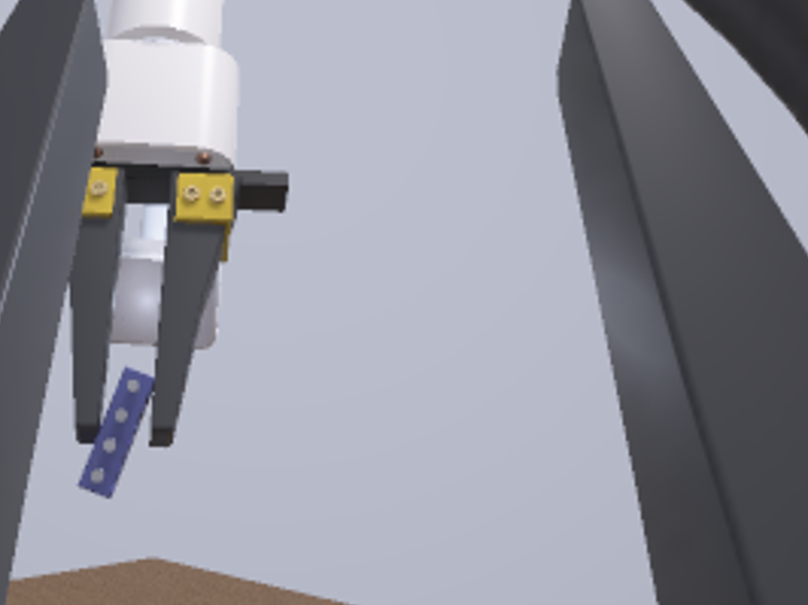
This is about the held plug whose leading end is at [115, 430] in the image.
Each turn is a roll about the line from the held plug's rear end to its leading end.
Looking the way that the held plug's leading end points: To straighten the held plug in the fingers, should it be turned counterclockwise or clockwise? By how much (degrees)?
Clockwise, 18°

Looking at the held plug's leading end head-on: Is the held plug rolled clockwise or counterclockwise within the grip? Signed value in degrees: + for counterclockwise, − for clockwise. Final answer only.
-18

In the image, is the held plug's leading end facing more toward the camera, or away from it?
Toward

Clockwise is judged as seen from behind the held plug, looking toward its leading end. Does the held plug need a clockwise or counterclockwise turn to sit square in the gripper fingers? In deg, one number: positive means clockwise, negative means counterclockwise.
18
